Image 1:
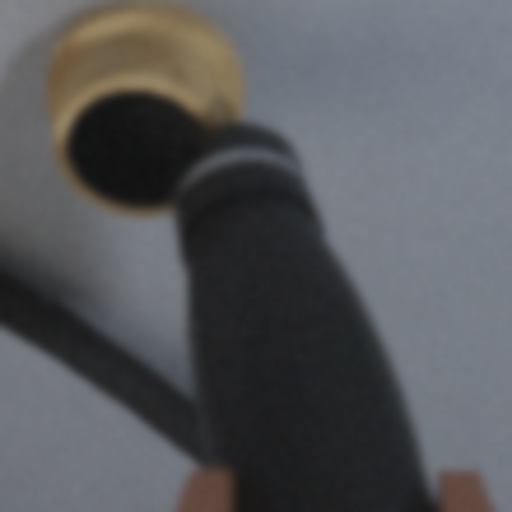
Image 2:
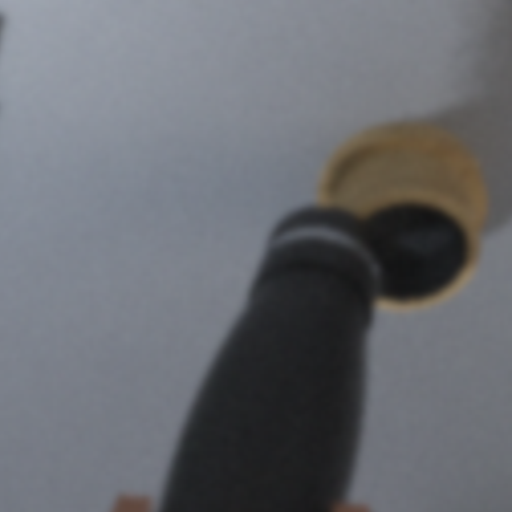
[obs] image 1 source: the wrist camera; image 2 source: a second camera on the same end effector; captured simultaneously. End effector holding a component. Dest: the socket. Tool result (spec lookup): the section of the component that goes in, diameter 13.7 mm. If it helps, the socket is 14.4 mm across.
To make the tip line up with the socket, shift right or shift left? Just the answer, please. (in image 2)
right

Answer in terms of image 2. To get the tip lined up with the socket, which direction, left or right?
right

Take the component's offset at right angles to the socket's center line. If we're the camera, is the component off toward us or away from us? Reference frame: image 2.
toward us

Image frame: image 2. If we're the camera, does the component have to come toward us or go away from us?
away from us

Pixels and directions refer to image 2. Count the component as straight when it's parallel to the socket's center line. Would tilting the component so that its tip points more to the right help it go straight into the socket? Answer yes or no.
no

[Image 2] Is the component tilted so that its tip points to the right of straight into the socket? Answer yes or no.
yes

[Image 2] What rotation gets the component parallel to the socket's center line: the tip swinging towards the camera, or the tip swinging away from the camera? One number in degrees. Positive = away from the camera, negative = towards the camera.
-1
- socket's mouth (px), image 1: (138, 151)
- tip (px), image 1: (233, 176)
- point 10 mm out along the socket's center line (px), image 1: (131, 207)
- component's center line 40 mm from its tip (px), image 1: (317, 461)
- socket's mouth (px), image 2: (407, 254)
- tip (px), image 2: (326, 251)
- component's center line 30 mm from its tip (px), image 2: (276, 422)
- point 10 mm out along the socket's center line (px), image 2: (412, 304)
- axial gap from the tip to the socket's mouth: 2.7 mm
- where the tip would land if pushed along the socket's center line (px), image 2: (326, 239)
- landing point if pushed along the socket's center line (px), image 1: (233, 161)
